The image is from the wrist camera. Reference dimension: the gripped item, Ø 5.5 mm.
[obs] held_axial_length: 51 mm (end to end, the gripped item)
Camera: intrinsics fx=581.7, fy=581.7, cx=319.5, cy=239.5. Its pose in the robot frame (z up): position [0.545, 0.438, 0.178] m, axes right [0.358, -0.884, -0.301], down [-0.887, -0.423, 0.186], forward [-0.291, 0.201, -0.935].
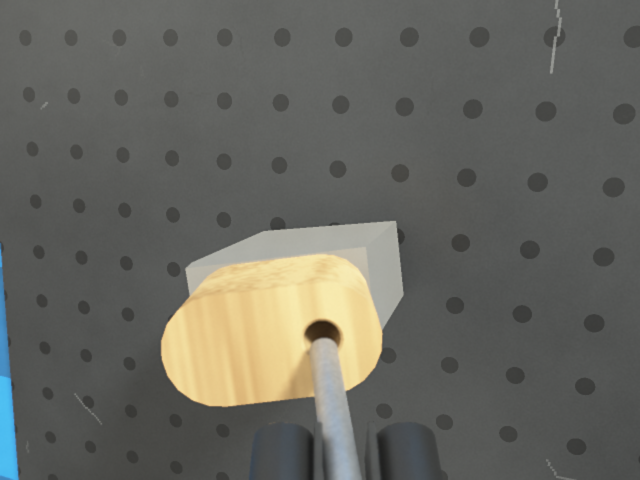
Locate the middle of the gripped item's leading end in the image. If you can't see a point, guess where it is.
[323, 348]
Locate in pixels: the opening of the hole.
[322, 339]
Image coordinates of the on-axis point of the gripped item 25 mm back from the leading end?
[337, 445]
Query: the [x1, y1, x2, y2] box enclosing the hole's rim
[303, 321, 340, 357]
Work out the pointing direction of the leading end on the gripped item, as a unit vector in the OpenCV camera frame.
[-0.09, -0.44, 0.89]
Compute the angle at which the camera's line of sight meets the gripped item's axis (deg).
37 degrees
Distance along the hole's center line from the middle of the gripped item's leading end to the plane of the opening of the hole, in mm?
0.8 mm
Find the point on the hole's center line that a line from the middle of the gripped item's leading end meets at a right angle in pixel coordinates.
[322, 340]
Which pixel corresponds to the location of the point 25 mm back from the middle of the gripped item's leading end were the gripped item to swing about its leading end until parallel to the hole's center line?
[324, 403]
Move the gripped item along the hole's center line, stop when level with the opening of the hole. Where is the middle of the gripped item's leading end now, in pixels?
[323, 346]
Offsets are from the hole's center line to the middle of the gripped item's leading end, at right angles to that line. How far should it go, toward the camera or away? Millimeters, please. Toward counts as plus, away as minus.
+1.6 mm
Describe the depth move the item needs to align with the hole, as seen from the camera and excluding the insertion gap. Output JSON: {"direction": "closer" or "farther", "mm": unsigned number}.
{"direction": "closer", "mm": 1.6}
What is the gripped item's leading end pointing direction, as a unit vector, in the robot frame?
[0.10, 0.44, -0.89]
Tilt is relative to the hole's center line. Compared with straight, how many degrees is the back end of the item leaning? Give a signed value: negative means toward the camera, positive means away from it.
+17°
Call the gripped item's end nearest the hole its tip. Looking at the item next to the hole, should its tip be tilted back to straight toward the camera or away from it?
Its tip should be tilted back away from the camera.
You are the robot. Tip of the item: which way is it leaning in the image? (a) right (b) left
b
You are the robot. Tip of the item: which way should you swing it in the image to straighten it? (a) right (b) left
a
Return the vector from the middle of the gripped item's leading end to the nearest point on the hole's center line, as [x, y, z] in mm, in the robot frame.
[1.4, 0.8, 0.0]
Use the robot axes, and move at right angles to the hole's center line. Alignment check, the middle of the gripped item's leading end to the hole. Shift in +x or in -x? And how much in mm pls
+x, 1.4 mm
